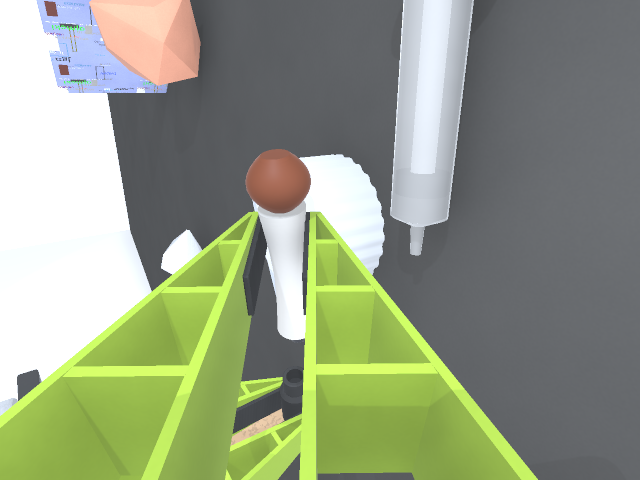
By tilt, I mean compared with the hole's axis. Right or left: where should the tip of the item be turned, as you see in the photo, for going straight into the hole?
left

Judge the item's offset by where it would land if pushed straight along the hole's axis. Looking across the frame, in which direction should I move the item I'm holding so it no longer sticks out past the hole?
To the left.
